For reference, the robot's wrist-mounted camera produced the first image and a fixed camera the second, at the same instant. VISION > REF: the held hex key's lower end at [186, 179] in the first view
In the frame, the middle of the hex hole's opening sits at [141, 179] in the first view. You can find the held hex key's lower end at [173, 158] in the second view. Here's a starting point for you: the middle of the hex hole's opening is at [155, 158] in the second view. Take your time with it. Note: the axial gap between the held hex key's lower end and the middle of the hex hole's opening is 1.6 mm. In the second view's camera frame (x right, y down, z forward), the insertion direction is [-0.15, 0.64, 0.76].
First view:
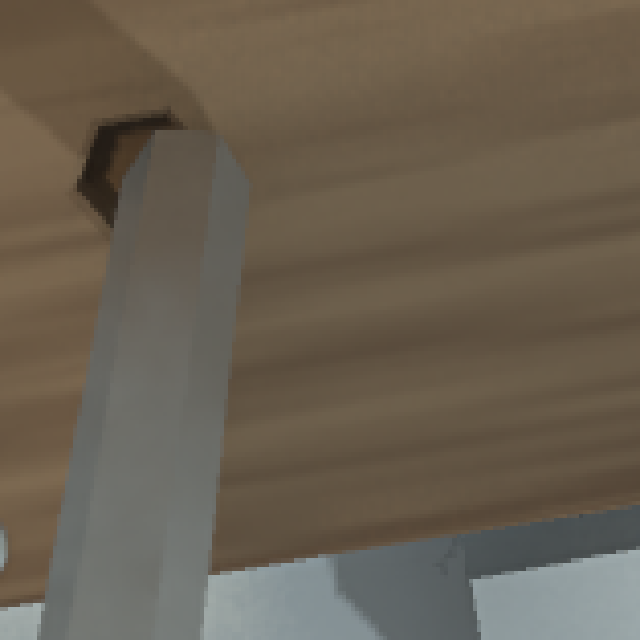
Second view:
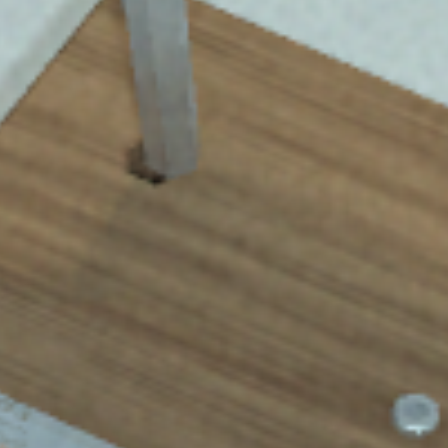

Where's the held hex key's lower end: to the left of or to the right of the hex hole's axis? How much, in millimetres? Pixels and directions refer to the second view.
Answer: Right, 2.3 mm
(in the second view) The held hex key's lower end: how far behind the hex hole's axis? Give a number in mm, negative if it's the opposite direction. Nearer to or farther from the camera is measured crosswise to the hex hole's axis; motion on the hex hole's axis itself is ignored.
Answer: -1.1
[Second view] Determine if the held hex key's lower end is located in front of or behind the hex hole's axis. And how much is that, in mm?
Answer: In front, 1.1 mm
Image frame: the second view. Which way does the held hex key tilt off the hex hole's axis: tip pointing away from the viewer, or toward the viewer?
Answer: Away
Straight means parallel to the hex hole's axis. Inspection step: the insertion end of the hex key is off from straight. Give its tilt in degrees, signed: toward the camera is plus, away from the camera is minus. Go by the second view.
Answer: -2.4°
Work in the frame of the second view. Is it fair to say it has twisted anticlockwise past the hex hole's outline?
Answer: No
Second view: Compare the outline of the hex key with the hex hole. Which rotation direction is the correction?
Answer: Counterclockwise
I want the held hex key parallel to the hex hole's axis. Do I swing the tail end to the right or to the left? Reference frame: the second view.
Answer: Right
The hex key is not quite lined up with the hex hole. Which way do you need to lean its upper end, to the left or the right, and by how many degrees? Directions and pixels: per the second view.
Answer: To the right, 6.7°
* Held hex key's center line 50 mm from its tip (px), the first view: [121, 621]
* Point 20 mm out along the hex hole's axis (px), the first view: [142, 293]
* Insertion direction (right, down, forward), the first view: [0.01, -0.42, 0.91]
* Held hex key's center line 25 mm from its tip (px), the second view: [158, 28]
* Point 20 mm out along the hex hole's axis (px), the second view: [161, 52]
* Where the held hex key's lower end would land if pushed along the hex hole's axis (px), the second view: [173, 166]
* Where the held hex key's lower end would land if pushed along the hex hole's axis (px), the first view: [186, 171]
